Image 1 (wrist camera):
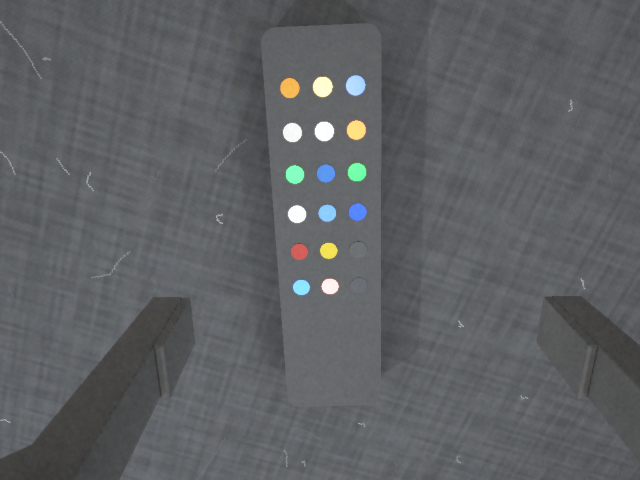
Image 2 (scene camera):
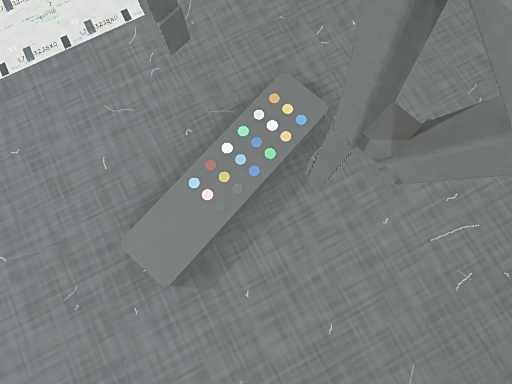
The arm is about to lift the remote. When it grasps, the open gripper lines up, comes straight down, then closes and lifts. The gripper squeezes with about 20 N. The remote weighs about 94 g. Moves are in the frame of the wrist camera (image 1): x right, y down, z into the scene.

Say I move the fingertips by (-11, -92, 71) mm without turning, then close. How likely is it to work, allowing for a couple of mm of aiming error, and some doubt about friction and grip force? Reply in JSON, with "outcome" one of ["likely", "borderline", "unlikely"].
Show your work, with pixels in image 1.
Open fingertips: (212, 41) and (424, 39)
Their height above the table: 9 mm
Way in: clear.
The fingers overlap it by 8 mm from their tips.
Width at the pads: 42 mm
Once gripped, the pads press on it head-on.
Weight: about 94 g
Center of mass: (328, 234), 77 mm horizontally from the middle of where it's gripped
The pads can hold that.
Answer: {"outcome": "likely"}
